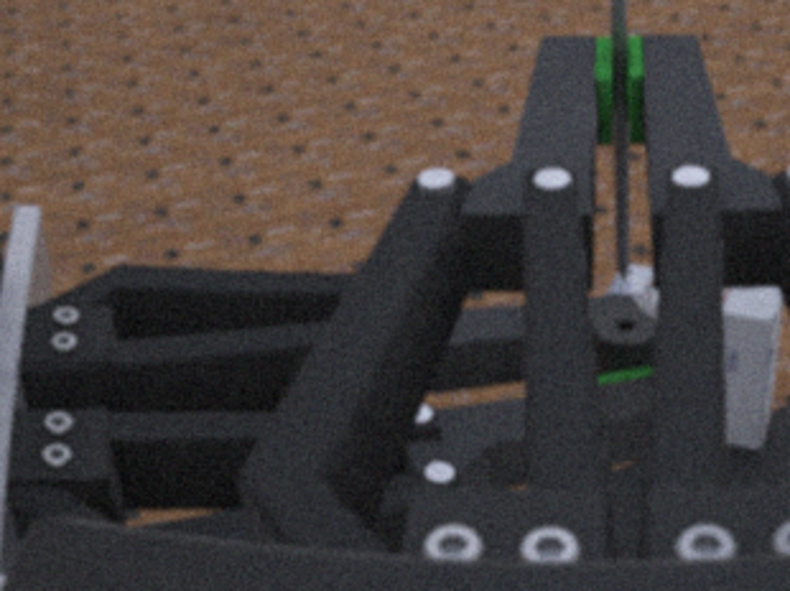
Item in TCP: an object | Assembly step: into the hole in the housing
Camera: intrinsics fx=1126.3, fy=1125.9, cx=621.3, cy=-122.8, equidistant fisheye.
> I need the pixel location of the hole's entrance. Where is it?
(625,324)

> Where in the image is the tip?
(623,281)

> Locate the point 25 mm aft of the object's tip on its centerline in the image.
(621,170)

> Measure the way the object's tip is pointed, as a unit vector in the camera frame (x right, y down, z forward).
[0.01, 0.96, 0.29]

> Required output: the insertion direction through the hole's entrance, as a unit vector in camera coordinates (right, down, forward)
[-0.02, 0.96, 0.26]

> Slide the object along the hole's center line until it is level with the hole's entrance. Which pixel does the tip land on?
(622,319)

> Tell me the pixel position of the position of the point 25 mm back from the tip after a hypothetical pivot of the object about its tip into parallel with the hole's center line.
(625,168)

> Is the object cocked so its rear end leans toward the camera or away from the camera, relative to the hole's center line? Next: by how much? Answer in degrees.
1.4 degrees toward

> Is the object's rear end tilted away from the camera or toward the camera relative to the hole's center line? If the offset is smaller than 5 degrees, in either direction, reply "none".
none

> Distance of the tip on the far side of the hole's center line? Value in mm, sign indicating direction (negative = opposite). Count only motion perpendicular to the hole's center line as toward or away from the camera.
+1.8

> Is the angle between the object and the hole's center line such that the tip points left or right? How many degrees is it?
1.7 degrees right

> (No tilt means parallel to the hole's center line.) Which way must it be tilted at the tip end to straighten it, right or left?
left
